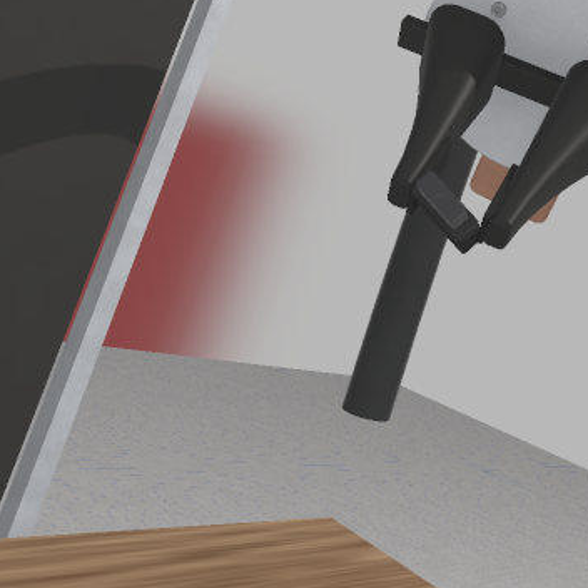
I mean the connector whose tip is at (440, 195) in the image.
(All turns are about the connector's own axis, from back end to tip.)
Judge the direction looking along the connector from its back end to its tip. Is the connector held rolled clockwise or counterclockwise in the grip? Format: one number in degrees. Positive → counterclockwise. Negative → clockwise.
+24

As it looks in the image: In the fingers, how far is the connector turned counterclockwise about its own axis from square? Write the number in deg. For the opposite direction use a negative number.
-24

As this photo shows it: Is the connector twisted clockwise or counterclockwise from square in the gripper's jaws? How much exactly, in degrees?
24 degrees clockwise
